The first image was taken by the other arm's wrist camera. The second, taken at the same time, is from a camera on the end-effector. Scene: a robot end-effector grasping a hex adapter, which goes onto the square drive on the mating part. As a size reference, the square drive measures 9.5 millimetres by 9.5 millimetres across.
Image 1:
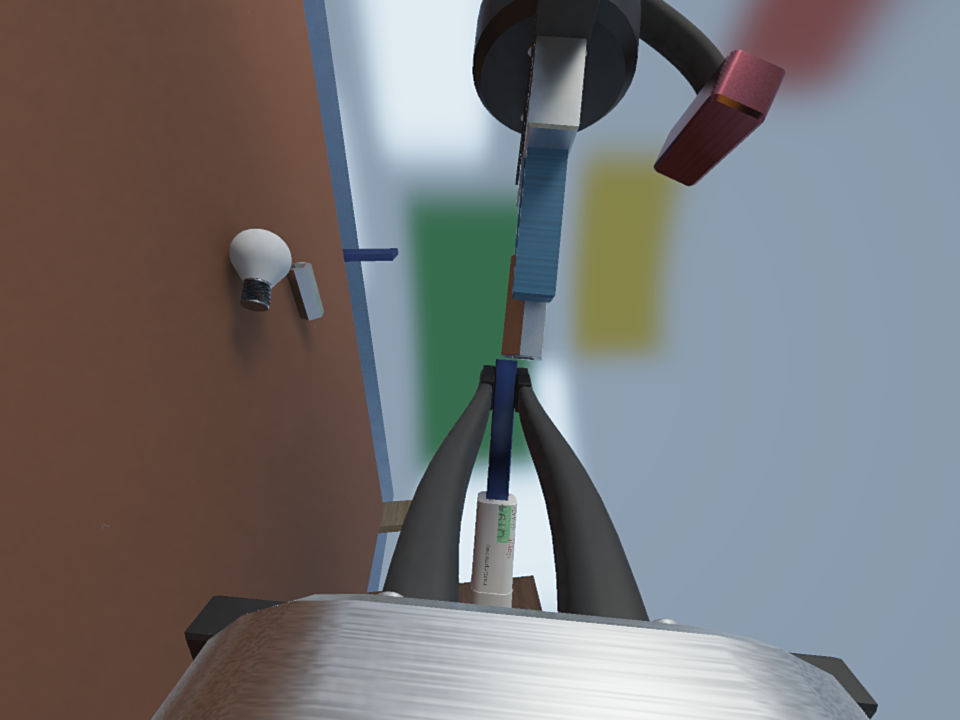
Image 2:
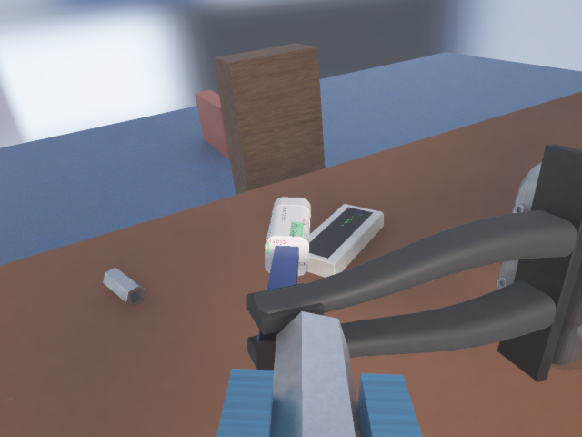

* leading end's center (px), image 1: [521, 357]
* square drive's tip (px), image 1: [506, 360]
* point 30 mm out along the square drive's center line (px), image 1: [510, 296]
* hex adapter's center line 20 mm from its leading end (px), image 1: [526, 311]
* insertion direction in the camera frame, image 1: [-0.08, 0.99, -0.11]
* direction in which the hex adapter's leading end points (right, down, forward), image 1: [-0.11, 0.99, -0.08]
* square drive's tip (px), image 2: [274, 356]
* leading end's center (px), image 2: [312, 341]
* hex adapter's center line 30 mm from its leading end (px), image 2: [316, 431]
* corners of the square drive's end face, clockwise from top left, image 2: [256, 340], [292, 342], [291, 371], [256, 370]
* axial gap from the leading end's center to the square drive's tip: 0.7 mm
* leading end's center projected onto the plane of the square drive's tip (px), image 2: [312, 339]
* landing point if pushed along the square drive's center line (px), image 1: [521, 359]

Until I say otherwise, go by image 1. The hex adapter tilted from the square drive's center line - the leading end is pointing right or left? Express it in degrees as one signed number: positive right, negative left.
-2

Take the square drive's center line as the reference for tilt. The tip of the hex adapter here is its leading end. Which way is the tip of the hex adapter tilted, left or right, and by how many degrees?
Left, 2 degrees

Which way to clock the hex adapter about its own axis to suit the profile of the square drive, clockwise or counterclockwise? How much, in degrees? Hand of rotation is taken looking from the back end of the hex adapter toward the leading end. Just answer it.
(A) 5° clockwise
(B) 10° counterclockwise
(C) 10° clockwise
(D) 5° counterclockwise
B

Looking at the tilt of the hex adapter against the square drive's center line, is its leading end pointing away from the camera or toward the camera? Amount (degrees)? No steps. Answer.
away, 1°

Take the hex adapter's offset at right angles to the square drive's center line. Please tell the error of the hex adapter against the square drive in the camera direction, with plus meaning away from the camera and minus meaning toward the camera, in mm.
-9.5 mm

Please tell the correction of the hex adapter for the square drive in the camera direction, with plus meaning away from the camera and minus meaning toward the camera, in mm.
+9.5 mm

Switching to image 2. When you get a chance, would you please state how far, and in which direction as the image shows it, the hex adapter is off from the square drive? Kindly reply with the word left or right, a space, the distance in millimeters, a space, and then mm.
right 9.8 mm
